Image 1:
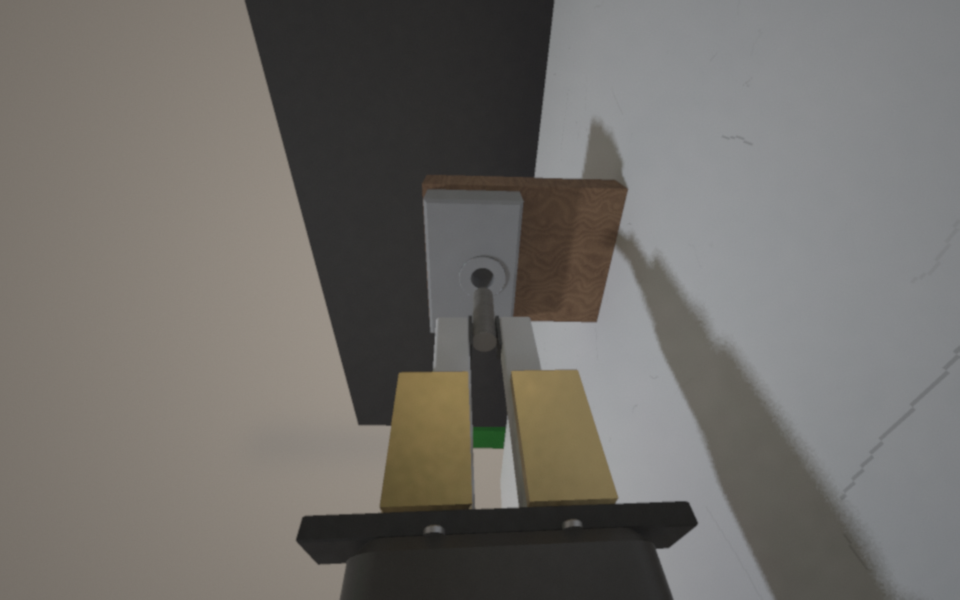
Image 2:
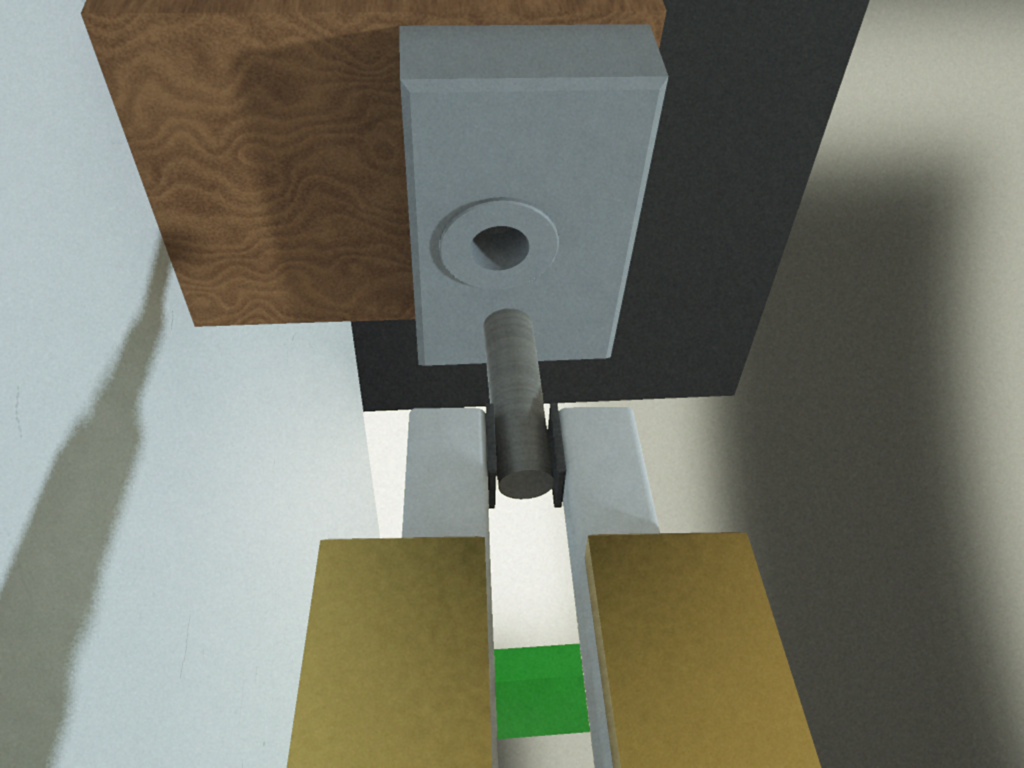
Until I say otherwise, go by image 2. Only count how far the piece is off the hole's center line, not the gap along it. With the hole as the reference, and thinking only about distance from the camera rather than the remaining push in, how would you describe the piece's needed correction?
Closer to the camera

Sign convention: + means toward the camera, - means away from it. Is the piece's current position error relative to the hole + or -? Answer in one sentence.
The error is -.

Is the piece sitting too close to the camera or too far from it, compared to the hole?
Too far
